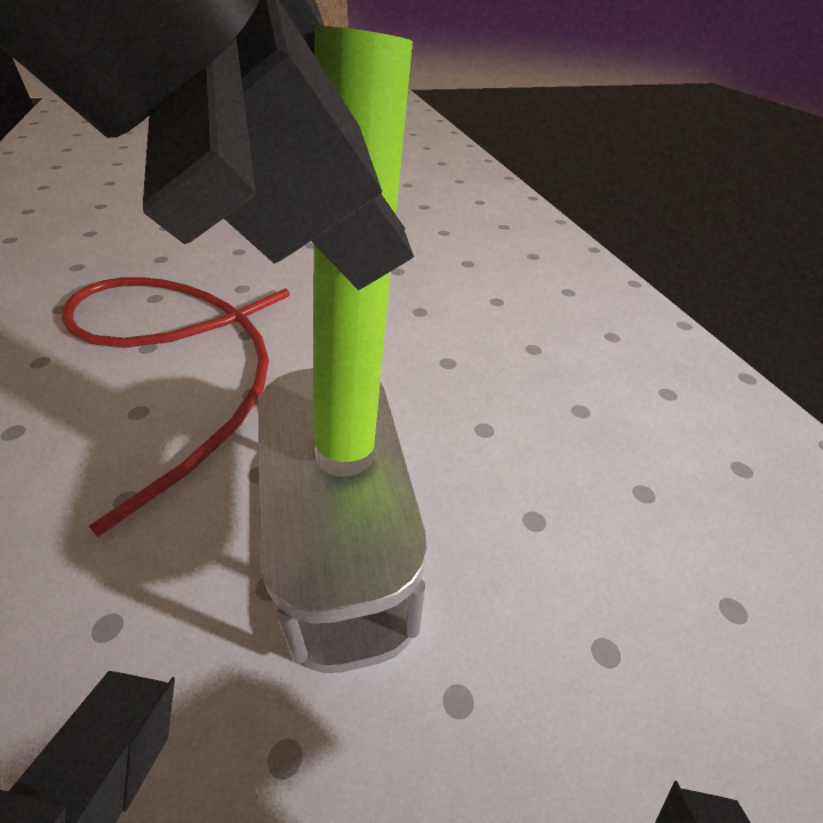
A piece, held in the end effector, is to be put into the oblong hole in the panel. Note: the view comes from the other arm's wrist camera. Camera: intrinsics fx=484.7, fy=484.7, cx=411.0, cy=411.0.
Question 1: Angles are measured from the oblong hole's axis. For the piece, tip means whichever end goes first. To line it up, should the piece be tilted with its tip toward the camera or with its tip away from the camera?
Tilt it 9° with its tip away from the camera.
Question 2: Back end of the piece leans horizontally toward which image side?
Right
